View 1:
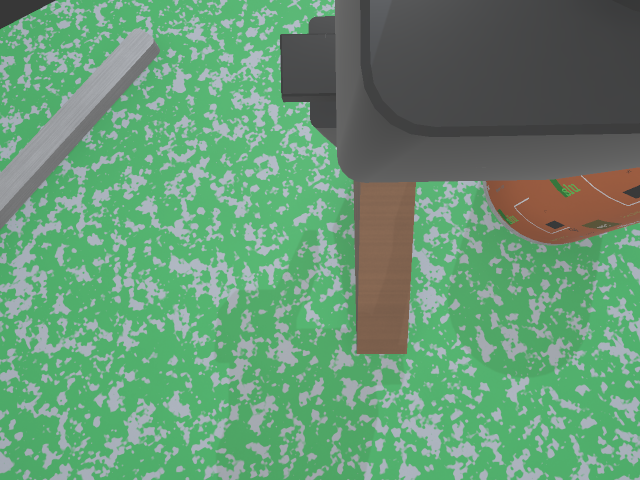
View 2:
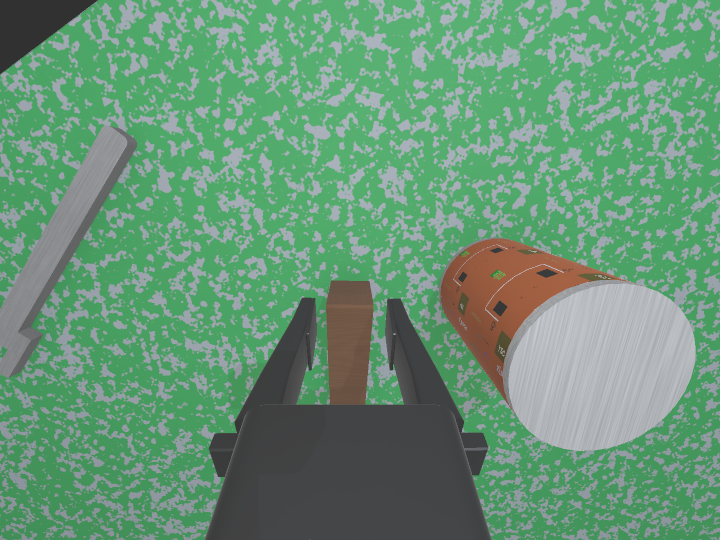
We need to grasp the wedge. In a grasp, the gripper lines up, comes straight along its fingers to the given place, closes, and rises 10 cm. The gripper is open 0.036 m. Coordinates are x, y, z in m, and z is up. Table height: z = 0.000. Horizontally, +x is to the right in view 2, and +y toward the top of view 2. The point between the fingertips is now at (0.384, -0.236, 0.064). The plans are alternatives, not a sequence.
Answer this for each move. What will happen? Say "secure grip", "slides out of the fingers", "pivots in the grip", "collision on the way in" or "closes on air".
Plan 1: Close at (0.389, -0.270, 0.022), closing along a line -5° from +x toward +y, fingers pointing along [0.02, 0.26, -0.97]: collision on the way in
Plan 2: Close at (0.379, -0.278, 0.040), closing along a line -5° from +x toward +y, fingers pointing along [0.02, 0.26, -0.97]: closes on air
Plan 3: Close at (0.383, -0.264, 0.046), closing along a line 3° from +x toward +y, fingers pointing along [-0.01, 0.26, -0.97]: closes on air
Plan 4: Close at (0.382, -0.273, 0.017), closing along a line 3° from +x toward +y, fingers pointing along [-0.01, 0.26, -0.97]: secure grip
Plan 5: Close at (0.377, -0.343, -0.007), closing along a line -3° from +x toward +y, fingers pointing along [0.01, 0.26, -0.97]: collision on the way in
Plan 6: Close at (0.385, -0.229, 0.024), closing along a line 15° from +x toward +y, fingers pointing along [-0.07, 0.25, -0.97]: collision on the way in
